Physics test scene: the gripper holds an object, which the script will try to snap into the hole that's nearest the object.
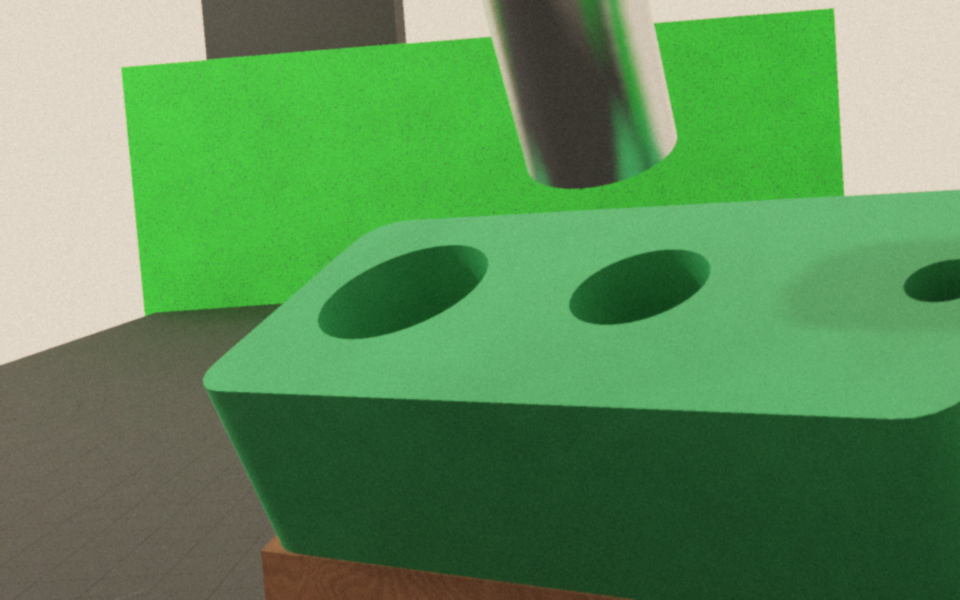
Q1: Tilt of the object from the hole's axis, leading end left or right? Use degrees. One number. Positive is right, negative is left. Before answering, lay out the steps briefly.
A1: Leading end at [601, 150]
20 mm back along its center line: [577, 51]
If it were straight, that would be at [569, 50]
The difference has a component of 7.7 px right
At about 5.63 px/mm, that's 7.7 / 5.63 = 1.4 mm
Its rear end leans asin(1.4 / 20) = 4° that way, so its leading end points left
Answer: -4
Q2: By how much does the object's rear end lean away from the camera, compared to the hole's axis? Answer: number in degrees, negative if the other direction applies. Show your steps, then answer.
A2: Leading end at [601, 150]
20 mm back along its center line: [577, 51]
If it were straight, that would be at [569, 50]
The difference has a component of 3.0 px toward the camera
At about 1.59 px/mm, that's 3.0 / 1.59 = 1.9 mm
Its rear end leans asin(1.9 / 20) = 5° that way, so its leading end points away from the camera
Answer: -5
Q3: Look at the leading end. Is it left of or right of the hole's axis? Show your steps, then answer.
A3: Leading end at [601, 150], hole at [639, 285]
Gap along the axis ≈ 29.9 mm
Pushed straight in, it lands at [645, 288]
Its miss has a component of 5.5 px right
Scale that way ≈ 5.17 px/mm
Offset = 5.5 / 5.17 = 1.1 mm
Answer: right
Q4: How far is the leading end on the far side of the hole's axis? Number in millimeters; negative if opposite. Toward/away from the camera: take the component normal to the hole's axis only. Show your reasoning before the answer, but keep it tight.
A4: Leading end at [601, 150], hole at [639, 285]
Gap along the axis ≈ 29.9 mm
Pushed straight in, it lands at [645, 288]
Its miss has a component of 4.4 px toward the camera
Scale that way ≈ 2.26 px/mm
Offset = 4.4 / 2.26 = 1.9 mm
Answer: -1.9
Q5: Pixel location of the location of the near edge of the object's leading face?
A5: [611, 183]
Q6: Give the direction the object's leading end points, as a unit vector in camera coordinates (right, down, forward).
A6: [0.25, 0.83, 0.50]
